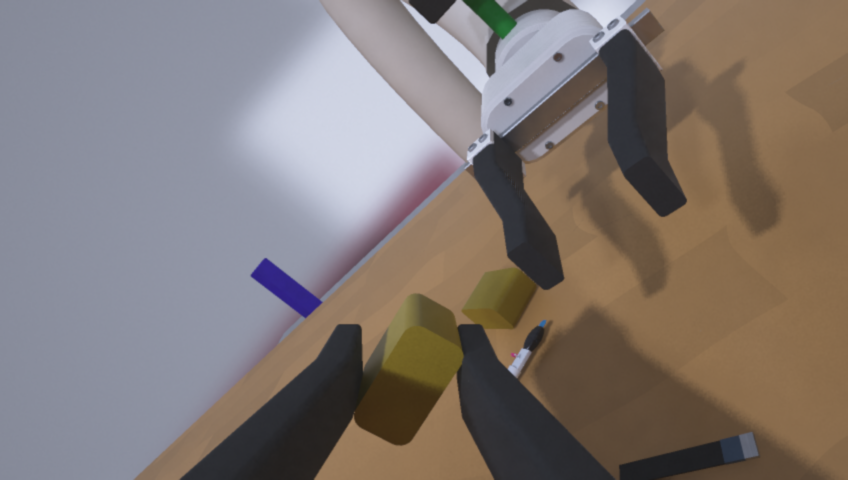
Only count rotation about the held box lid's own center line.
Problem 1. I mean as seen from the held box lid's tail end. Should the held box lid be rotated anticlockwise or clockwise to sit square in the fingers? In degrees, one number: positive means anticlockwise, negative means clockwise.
30.5
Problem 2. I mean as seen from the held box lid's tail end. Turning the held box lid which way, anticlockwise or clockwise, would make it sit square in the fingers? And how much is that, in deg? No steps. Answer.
30.5° anticlockwise
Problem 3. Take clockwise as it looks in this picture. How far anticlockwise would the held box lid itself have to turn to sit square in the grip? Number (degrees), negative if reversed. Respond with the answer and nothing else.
30.5
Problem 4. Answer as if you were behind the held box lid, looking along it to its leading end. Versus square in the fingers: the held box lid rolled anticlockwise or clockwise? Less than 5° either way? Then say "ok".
Clockwise
